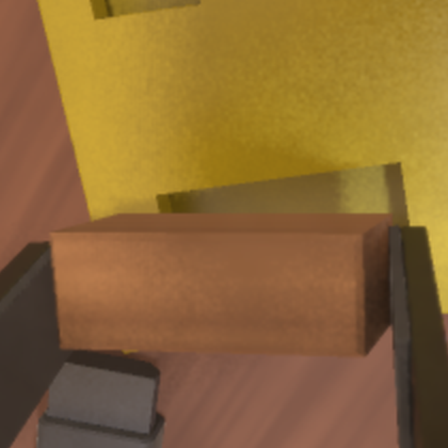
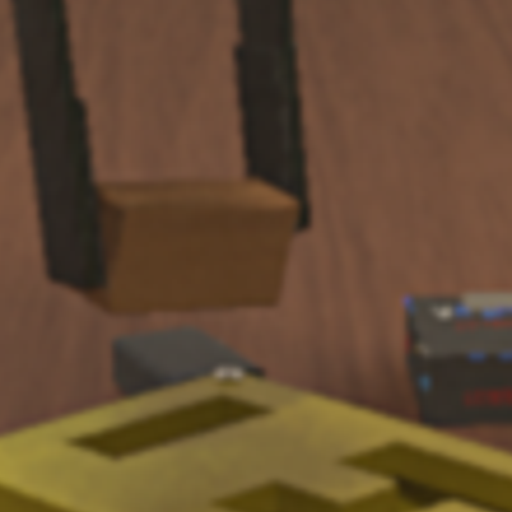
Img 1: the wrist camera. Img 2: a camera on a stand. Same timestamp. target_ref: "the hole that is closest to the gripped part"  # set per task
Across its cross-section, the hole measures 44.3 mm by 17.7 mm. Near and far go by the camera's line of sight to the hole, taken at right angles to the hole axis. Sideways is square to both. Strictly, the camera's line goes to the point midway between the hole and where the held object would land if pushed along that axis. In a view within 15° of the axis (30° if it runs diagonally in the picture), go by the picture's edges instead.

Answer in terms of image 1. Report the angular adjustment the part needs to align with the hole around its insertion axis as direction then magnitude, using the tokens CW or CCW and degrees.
CCW 6.2
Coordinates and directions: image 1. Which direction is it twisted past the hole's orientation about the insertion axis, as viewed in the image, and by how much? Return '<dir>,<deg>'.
clockwise,6.2
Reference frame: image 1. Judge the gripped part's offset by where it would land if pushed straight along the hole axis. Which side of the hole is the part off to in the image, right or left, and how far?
Left, 1.2 mm
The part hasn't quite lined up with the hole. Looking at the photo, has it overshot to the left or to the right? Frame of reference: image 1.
It has overshot to the left.
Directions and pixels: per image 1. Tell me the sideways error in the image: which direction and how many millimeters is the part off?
Left, 1.2 mm
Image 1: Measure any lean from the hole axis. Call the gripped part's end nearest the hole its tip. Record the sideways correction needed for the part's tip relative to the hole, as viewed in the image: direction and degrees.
Left, 11.3°
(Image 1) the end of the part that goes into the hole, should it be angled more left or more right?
left
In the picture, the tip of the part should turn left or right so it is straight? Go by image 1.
left
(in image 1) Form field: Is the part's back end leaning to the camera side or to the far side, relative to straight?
The back end leans 2.8° to the camera side.
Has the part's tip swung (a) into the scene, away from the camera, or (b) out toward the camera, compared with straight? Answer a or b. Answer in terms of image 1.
a
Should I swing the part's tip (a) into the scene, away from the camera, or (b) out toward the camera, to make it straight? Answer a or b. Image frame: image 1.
b
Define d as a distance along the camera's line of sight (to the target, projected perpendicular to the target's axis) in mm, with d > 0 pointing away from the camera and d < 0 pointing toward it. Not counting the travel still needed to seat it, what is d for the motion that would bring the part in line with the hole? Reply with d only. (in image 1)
1.4
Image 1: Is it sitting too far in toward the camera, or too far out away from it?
Too far in toward the camera
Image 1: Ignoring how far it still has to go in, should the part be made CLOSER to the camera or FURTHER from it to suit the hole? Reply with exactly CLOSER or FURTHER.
FURTHER
